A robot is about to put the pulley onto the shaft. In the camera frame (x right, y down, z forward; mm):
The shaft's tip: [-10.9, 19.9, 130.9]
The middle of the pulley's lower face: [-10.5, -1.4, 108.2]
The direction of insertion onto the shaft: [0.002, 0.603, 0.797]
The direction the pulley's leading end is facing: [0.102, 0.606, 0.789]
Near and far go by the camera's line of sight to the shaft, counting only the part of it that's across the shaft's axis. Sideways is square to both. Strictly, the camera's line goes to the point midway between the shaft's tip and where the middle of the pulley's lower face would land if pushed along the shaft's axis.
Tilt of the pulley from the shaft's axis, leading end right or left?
right
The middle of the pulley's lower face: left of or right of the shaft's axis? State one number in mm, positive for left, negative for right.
-1.0
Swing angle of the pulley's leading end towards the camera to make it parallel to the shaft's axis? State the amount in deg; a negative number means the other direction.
-1.3
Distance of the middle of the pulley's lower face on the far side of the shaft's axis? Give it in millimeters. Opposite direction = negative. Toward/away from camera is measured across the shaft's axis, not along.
3.2
